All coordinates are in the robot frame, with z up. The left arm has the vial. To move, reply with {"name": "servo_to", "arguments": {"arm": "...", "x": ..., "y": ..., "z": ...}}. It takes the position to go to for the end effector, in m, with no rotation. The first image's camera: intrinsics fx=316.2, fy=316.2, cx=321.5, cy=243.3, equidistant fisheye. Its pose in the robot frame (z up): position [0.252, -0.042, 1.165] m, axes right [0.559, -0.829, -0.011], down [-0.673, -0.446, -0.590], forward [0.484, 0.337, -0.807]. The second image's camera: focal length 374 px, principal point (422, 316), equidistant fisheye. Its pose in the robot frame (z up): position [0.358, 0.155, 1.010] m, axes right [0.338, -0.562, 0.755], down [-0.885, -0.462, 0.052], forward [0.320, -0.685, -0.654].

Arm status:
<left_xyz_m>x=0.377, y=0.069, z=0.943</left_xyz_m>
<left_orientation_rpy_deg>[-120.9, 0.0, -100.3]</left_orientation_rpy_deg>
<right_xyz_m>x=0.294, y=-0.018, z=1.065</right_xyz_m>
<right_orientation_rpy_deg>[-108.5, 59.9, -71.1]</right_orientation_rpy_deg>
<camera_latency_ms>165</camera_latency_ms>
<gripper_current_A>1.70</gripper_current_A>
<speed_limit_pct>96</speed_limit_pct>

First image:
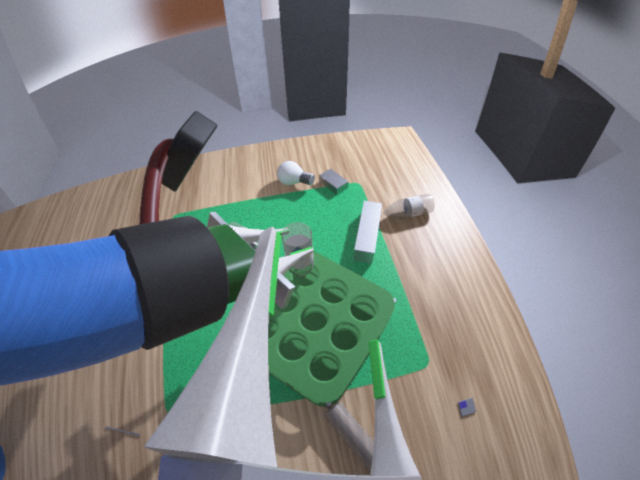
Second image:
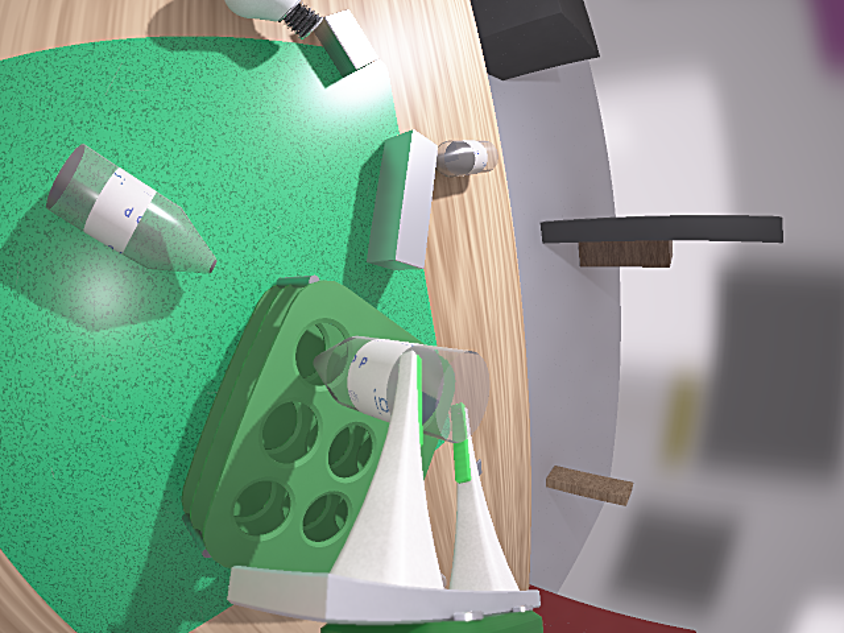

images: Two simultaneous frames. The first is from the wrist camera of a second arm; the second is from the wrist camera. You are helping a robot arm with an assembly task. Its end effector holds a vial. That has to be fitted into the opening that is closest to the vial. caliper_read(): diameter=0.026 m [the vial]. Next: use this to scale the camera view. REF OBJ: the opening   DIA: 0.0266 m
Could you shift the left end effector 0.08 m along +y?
{"name": "servo_to", "arguments": {"arm": "left", "x": 0.377, "y": 0.149, "z": 0.943}}
